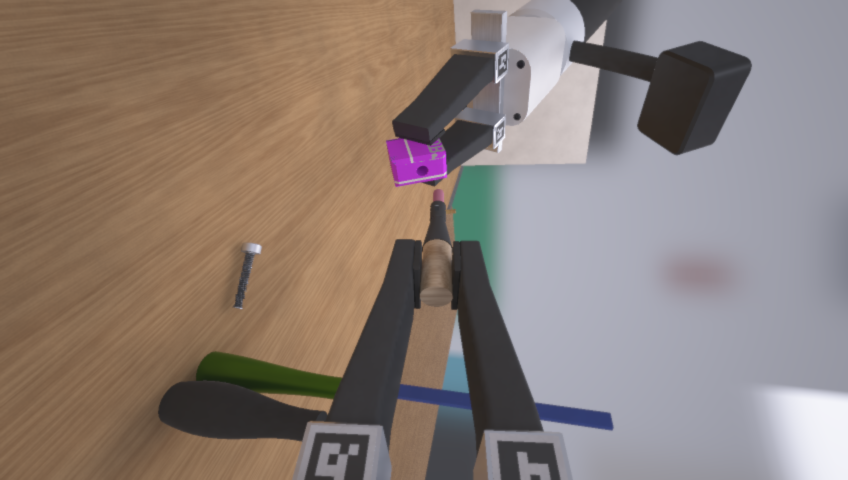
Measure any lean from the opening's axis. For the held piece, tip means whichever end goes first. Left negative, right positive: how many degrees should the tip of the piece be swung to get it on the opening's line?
-13°
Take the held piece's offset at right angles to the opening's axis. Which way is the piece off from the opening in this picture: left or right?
right
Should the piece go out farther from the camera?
No
